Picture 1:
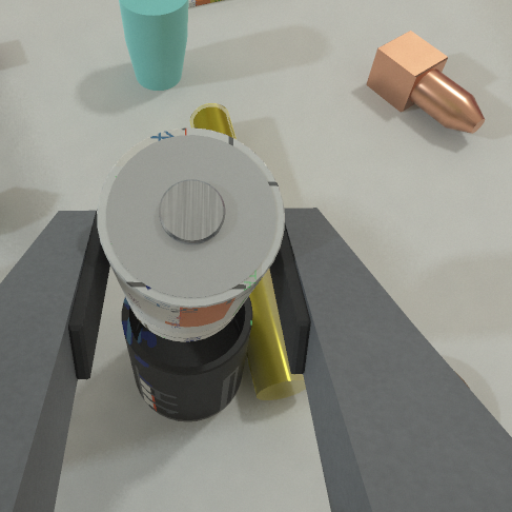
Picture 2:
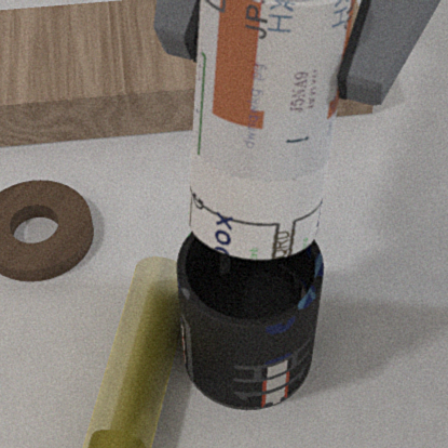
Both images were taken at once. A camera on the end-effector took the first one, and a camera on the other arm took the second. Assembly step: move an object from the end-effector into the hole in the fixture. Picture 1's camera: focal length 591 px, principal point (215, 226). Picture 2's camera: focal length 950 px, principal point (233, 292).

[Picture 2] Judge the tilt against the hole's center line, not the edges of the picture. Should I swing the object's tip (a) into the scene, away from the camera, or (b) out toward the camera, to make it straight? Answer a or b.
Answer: a
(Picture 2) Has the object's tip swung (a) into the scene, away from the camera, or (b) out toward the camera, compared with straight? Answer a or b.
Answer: b
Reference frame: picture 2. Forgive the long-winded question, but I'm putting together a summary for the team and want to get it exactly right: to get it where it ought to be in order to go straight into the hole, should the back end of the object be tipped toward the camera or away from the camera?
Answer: Toward
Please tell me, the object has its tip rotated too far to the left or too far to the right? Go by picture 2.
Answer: Too far to the left.
